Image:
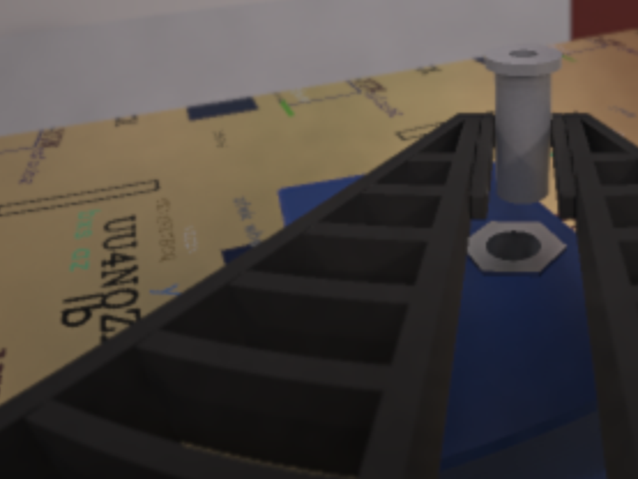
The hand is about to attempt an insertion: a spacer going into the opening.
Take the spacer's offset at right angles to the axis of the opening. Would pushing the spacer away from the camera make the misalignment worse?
Yes
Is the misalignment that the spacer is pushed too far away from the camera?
Yes
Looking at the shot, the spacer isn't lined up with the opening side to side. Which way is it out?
Right
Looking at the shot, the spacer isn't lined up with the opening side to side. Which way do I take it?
Left
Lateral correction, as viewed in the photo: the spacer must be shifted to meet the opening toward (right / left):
Left
